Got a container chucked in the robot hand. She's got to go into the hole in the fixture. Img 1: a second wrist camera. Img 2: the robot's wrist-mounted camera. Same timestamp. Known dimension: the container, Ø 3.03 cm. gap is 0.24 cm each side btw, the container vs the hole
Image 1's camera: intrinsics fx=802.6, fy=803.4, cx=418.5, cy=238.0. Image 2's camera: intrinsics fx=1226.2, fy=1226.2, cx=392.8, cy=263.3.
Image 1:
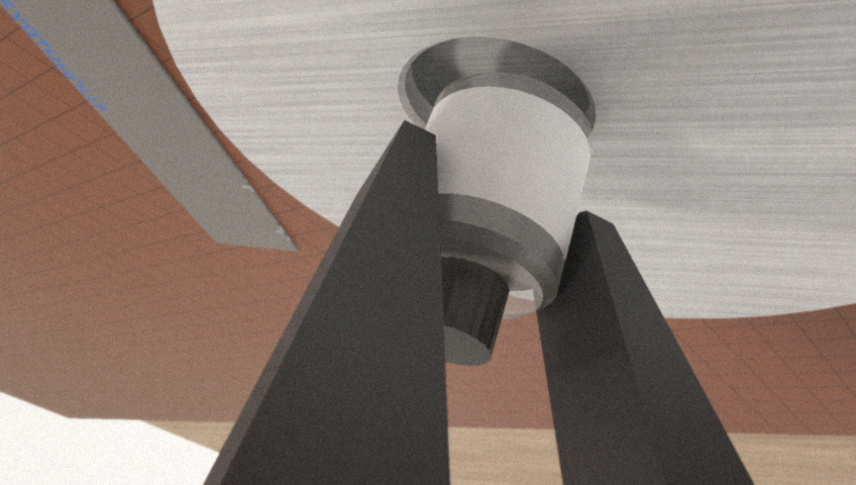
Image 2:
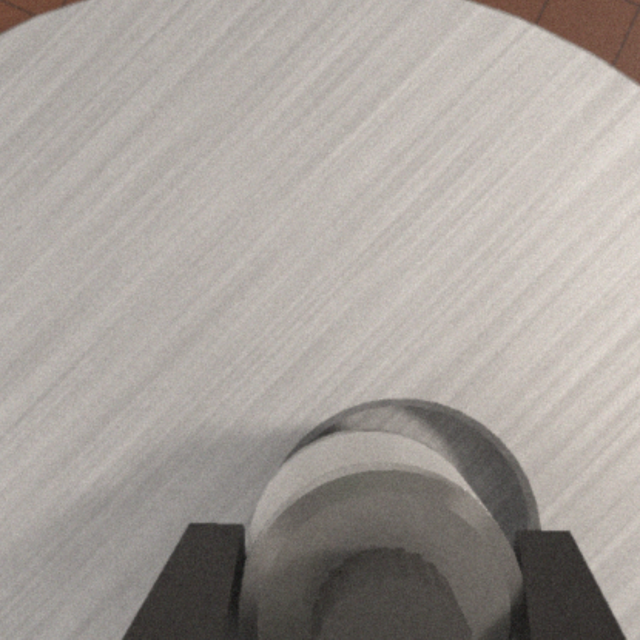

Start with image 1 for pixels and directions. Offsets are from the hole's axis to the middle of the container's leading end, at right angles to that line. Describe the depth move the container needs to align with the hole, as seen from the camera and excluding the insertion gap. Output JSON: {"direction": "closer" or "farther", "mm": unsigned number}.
{"direction": "closer", "mm": 1.8}
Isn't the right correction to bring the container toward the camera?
Yes
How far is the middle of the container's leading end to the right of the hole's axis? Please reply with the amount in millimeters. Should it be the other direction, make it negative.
+4.2
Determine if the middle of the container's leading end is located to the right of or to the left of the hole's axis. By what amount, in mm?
4.2 mm right
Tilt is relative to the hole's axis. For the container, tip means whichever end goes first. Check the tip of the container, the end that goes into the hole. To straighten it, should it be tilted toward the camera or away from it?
Toward the camera
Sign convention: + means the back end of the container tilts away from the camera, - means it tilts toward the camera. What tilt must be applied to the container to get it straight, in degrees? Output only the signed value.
+2
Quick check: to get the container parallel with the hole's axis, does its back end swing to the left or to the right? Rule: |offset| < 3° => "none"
right
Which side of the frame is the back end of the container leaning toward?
Left
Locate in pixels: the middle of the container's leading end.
(514, 122)
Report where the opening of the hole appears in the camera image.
(494, 107)
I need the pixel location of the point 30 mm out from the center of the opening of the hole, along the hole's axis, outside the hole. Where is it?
(461, 246)
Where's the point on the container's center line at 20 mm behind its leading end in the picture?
(487, 209)
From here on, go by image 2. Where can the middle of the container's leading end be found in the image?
(365, 541)
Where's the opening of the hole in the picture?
(400, 538)
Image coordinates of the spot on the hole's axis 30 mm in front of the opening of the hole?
(403, 601)
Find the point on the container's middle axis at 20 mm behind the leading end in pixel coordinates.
(375, 581)
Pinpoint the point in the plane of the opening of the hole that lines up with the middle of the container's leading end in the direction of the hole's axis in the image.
(365, 539)
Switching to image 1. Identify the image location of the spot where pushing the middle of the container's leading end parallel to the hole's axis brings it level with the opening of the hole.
(515, 117)
